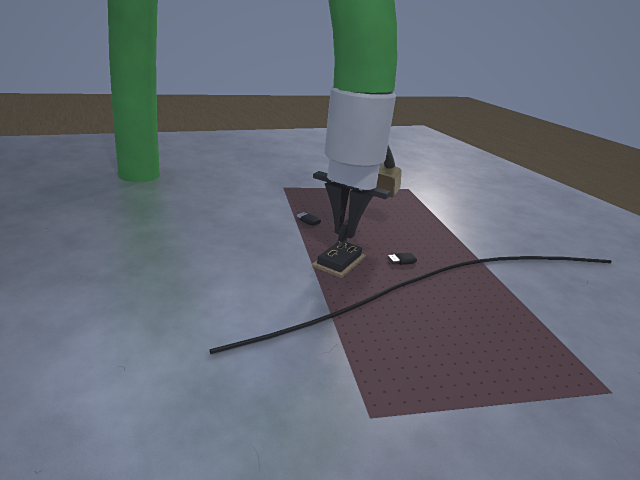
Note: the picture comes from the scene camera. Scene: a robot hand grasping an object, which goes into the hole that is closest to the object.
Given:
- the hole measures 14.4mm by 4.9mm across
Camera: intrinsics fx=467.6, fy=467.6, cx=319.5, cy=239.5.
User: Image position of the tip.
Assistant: (341, 244)

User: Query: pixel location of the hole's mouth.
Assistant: (341, 245)

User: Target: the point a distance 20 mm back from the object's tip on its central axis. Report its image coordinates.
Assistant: (345, 230)

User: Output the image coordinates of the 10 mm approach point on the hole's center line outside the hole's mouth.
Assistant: (342, 238)

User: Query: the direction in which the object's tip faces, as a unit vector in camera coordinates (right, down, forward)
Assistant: [-0.18, 0.82, 0.54]

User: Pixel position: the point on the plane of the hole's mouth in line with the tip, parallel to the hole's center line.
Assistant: (341, 246)
